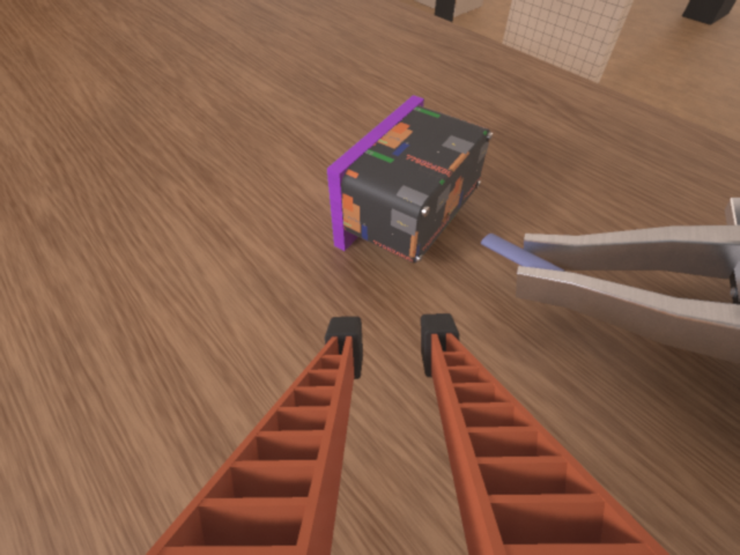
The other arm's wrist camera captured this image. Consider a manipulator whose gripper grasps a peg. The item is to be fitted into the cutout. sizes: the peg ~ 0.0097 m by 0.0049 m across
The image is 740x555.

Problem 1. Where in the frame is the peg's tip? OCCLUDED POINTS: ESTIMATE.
(486, 238)
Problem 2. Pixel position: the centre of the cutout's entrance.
(445, 218)
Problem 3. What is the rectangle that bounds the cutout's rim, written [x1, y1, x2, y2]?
[441, 211, 449, 224]
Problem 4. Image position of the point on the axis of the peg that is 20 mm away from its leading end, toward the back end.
(517, 254)
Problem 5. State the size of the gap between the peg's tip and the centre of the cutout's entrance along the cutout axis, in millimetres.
26.3
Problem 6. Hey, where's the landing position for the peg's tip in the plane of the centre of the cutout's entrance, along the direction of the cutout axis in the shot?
(444, 220)
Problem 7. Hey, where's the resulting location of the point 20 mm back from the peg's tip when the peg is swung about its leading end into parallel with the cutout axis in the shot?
(521, 253)
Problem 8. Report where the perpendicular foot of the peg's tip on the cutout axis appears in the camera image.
(488, 236)
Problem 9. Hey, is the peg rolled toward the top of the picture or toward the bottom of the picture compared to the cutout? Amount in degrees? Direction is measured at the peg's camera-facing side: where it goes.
Hard to tell from this view: probably between 12.0 deg up and 19.0 deg down. I'd look again from closer, or from another side.
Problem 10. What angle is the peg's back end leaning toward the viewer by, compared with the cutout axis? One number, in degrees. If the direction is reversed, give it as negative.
18.6
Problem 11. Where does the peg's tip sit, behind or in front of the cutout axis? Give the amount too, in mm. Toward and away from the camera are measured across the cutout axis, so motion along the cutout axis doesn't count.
Hard to tell from this view: probably between 7.0 mm in front and 4.0 mm behind. A closer look or another angle would help.
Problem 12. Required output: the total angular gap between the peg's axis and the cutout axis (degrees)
19.0
